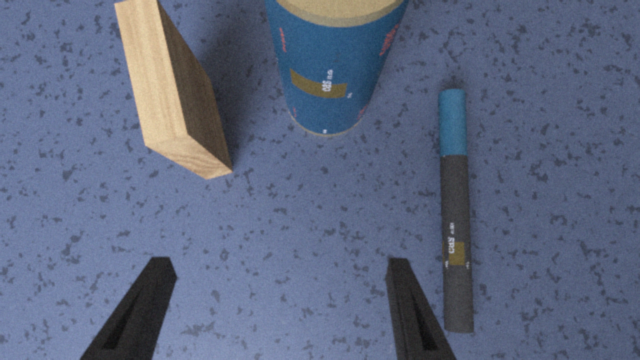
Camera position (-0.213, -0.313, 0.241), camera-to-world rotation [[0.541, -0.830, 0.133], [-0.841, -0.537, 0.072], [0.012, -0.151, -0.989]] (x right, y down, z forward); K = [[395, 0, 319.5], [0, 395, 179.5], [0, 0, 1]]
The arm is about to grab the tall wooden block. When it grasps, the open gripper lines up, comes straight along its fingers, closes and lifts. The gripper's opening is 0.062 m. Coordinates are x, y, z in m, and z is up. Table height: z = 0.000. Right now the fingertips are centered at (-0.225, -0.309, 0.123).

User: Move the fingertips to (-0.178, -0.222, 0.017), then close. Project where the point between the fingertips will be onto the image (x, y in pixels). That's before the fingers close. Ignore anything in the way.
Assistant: (217, 105)

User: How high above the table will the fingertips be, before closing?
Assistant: 0.017 m

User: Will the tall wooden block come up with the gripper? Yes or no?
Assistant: Yes
